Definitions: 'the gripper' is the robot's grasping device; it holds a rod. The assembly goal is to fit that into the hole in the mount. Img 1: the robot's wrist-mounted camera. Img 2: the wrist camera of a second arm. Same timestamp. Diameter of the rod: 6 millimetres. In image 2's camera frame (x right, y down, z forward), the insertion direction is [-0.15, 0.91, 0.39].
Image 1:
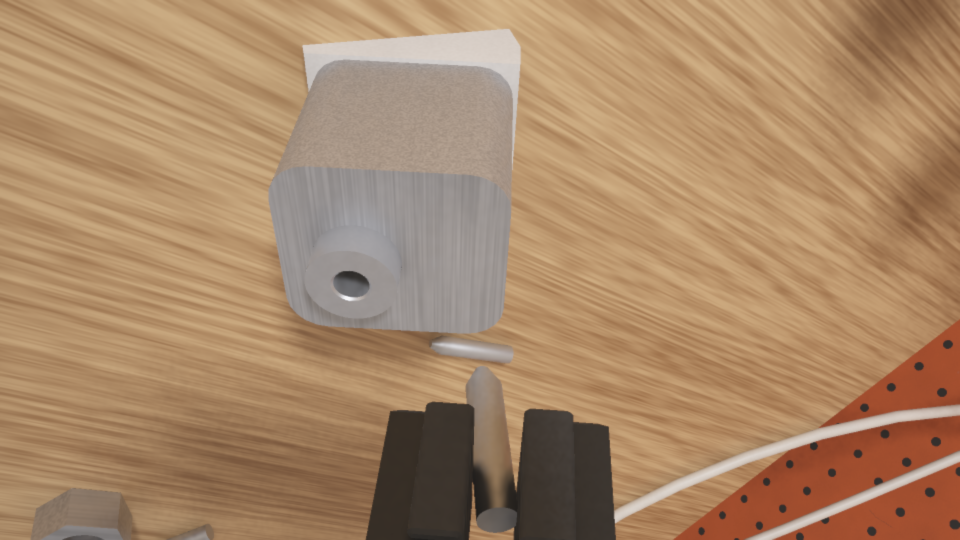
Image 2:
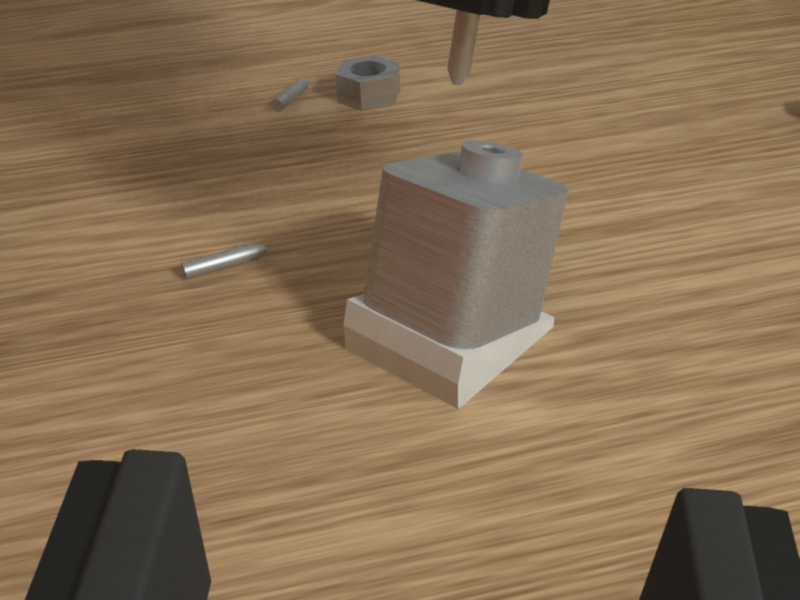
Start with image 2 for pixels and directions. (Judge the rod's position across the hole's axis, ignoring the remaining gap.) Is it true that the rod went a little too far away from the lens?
No
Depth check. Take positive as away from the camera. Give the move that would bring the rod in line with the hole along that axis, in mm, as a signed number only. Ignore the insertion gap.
+22.2
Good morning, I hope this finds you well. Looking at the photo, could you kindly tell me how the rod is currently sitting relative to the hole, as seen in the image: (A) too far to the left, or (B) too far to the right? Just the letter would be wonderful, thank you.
A
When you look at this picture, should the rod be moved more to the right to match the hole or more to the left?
right
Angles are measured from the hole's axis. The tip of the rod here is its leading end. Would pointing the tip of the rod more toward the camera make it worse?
No
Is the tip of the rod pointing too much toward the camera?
No
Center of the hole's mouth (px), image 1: (350,286)
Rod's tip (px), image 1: (481,371)
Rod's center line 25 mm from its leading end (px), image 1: (495,498)
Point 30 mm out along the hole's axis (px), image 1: (319,414)
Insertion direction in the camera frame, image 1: [0.04, -0.67, 0.74]
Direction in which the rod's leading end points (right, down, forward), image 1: [-0.07, -0.62, 0.78]
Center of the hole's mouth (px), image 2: (492,149)
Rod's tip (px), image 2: (456,83)
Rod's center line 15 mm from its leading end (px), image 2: (466,25)
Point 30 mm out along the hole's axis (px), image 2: (512,43)
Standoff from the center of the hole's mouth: 20.7 mm
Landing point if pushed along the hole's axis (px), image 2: (443,161)
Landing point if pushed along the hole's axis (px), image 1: (486,286)
